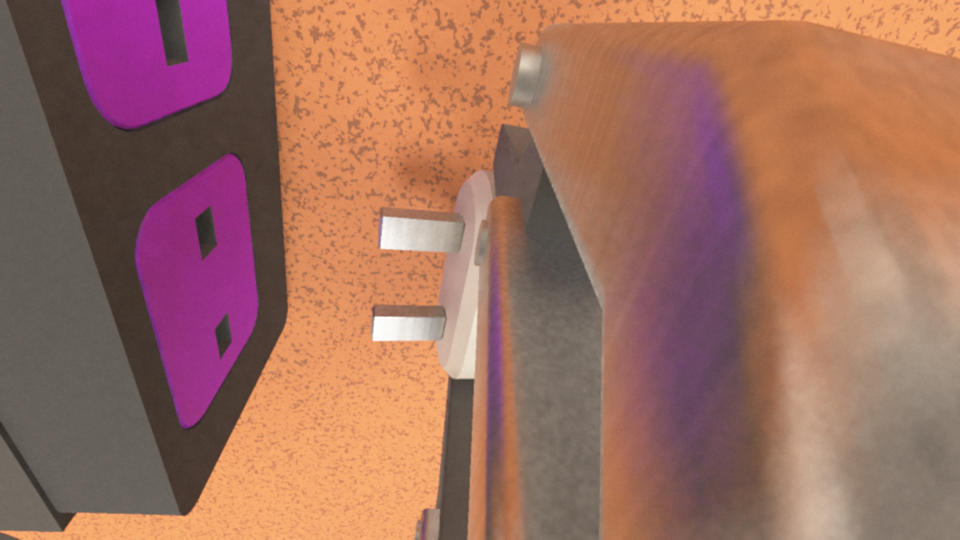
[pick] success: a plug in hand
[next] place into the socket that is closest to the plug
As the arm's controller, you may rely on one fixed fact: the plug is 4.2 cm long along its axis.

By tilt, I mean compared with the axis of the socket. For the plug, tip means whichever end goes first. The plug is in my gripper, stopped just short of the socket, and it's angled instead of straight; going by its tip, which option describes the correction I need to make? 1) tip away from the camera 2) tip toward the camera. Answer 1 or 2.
1
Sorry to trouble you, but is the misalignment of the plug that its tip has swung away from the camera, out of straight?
No
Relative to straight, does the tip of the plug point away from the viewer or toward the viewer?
toward
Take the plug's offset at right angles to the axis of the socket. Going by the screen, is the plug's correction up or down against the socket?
The correction is down on the screen.
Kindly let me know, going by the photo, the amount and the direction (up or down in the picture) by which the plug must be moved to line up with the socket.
Down, 5 mm
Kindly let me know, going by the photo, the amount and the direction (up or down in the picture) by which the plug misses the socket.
Up, 5 mm
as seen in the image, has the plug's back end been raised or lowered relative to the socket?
it's been raised.
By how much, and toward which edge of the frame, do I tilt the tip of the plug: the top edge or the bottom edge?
5.0° toward the top edge
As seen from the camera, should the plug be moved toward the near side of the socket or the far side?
near
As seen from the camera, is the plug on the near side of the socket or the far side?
far
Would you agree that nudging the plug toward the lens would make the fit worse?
No
